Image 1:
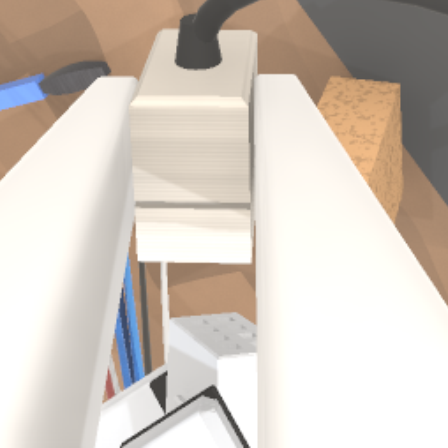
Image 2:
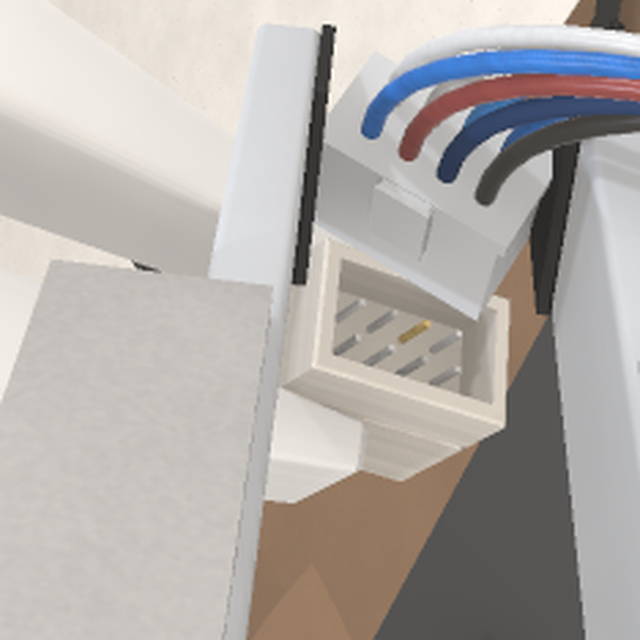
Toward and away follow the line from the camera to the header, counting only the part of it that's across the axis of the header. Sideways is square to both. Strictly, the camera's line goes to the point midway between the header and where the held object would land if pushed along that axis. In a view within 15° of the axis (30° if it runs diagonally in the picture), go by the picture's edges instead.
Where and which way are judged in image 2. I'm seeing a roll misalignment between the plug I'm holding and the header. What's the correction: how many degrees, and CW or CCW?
26.4° CCW

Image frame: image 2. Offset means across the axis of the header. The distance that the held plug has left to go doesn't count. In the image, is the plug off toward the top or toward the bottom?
Top

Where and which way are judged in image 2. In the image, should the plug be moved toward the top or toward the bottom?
Bottom

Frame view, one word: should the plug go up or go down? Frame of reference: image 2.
down

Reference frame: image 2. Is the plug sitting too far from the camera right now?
No

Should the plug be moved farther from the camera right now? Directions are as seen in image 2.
Yes

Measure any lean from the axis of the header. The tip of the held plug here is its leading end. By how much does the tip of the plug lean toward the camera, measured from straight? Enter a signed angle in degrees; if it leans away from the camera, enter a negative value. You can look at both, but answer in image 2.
-19.0°

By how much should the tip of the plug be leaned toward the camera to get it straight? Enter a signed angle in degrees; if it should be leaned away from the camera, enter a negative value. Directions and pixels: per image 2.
19.0°

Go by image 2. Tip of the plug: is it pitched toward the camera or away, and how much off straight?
Away, 19.0°

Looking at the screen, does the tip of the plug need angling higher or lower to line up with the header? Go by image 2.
Higher

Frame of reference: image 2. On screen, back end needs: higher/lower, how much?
Lower, 16.5°

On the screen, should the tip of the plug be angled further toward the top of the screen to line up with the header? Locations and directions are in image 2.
Yes

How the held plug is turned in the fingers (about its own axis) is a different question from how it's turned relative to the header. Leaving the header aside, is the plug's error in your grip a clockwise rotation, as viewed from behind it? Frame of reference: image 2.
Yes

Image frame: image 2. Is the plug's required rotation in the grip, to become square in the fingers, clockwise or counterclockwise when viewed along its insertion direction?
Counterclockwise
